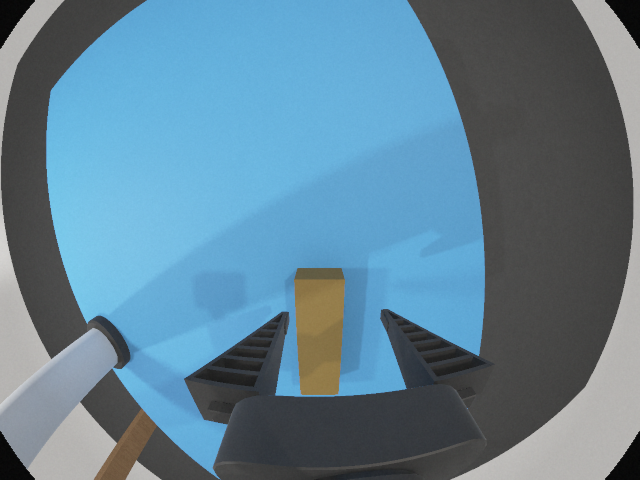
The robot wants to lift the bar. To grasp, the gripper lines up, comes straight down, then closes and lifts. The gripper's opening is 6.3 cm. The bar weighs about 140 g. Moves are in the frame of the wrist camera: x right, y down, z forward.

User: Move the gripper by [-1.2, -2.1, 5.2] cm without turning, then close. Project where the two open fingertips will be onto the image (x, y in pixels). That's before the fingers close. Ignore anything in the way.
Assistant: [282, 274] and [353, 273]

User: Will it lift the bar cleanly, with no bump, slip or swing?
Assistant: Yes.
